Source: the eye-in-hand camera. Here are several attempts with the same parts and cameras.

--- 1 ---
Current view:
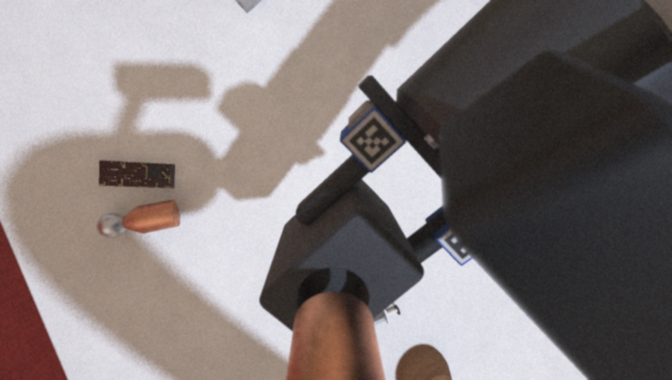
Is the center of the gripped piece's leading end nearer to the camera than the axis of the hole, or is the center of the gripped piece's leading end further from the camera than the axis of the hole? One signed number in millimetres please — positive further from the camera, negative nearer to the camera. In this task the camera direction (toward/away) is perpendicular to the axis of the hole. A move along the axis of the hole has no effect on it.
0.0

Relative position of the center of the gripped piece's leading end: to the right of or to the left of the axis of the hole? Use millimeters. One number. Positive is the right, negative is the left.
0.0

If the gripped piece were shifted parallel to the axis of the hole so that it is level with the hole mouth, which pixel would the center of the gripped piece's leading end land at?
(333, 299)

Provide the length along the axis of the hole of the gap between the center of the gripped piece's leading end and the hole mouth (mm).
12.4

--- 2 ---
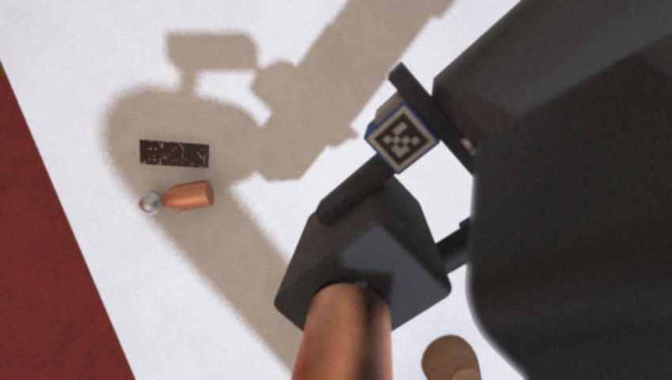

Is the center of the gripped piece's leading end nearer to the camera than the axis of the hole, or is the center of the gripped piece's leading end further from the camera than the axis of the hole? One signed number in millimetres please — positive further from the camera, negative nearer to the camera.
-3.8

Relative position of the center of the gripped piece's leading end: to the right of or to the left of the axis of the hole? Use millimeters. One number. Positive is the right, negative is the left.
0.2

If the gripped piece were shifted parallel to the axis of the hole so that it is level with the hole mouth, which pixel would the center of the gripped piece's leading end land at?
(351, 300)

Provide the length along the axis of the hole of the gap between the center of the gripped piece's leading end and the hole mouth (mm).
6.1

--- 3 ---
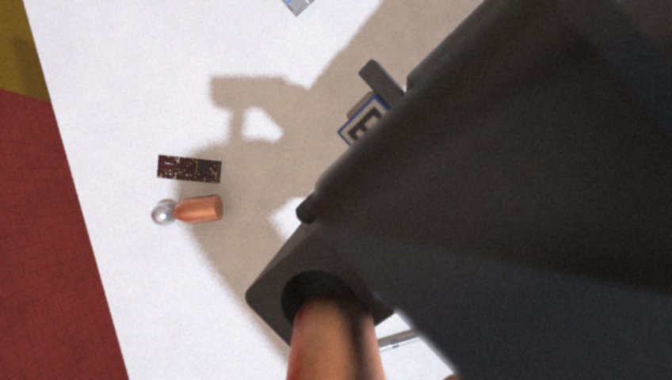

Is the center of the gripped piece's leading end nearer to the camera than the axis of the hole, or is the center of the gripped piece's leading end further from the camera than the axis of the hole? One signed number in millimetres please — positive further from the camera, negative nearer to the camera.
2.5

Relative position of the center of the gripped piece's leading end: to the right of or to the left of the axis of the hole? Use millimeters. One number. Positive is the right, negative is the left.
6.2

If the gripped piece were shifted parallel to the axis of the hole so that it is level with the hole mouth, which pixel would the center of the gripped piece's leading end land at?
(335, 319)

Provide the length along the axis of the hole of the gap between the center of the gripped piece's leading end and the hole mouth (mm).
2.6

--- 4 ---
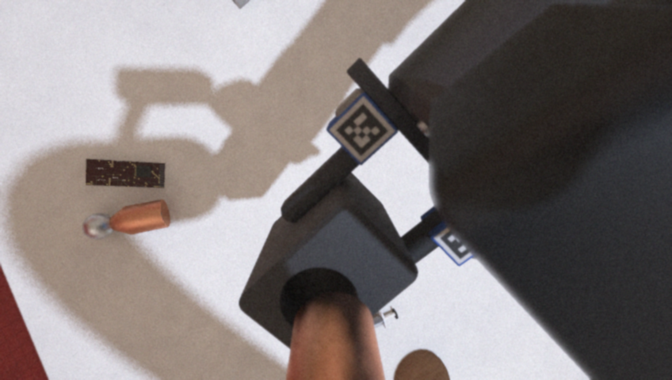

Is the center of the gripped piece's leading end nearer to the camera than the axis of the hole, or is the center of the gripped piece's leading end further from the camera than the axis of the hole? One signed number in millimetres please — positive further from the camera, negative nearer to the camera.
4.9

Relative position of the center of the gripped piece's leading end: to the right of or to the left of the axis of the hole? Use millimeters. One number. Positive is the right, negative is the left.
4.7

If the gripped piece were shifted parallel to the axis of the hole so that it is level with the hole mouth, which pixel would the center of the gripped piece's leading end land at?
(333, 315)

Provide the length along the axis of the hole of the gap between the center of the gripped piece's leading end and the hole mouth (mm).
4.7

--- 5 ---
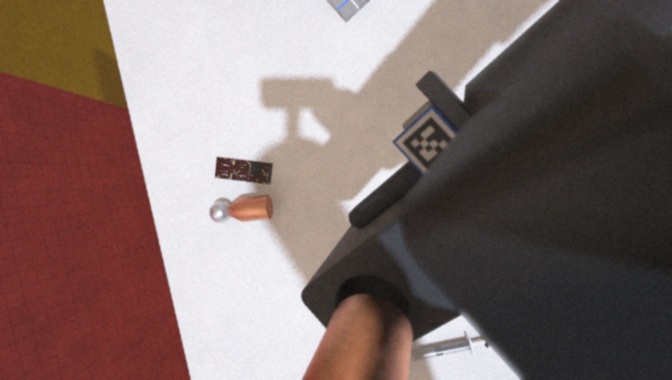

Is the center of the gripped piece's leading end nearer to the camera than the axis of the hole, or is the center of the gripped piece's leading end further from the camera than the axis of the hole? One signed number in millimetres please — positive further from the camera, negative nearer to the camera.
0.8

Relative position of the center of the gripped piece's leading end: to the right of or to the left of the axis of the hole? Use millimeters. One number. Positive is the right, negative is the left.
1.9

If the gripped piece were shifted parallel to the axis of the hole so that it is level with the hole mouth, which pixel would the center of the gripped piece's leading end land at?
(376, 313)

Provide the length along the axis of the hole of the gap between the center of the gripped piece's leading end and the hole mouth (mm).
7.4

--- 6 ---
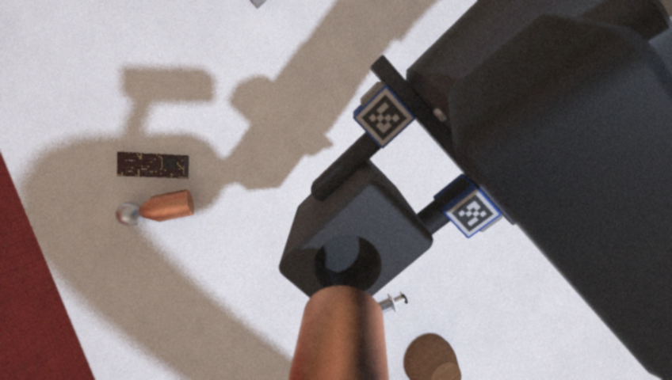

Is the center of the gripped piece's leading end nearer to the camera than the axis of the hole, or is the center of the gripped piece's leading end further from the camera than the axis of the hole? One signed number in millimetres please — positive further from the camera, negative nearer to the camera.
4.2

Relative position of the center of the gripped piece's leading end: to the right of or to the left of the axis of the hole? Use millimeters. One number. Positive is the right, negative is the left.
-2.8

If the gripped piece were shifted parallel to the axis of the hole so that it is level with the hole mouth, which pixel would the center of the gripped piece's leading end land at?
(341, 276)

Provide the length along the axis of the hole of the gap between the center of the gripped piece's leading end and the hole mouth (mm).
22.2

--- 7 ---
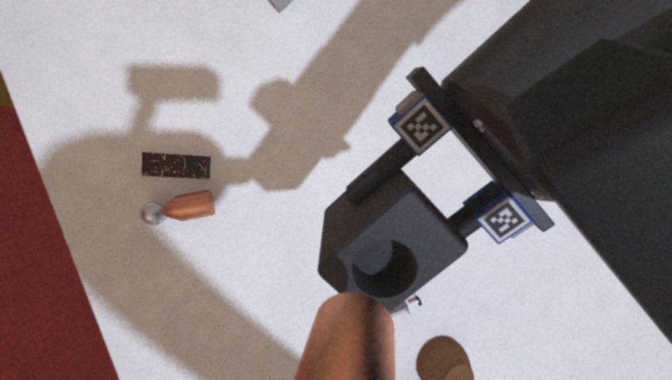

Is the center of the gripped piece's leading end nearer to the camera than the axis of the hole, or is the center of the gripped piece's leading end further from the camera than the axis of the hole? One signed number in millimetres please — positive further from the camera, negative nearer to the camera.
1.7

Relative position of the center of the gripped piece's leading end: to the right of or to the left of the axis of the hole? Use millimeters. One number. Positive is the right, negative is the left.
-13.5

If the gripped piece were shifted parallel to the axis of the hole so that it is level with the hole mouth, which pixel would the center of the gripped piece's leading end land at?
(350, 278)

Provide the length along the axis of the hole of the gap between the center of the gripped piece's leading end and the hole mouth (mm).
26.0

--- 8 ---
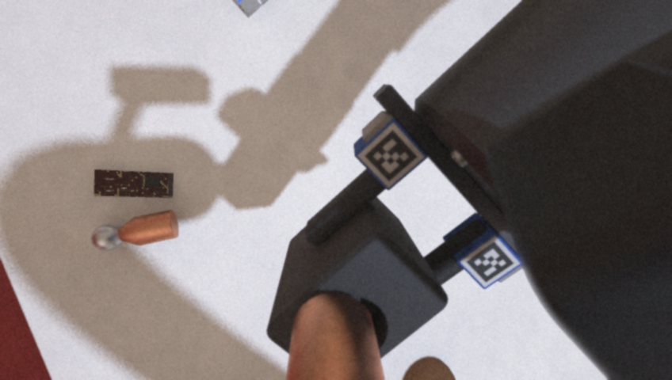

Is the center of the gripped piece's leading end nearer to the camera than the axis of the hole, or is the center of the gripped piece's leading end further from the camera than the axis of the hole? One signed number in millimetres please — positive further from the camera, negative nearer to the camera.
-2.9

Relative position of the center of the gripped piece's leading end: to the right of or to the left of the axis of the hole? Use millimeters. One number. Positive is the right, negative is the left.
-4.7

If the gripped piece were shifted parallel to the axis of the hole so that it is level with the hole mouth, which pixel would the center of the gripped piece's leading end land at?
(332, 324)

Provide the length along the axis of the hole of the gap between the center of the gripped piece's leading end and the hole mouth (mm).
1.2
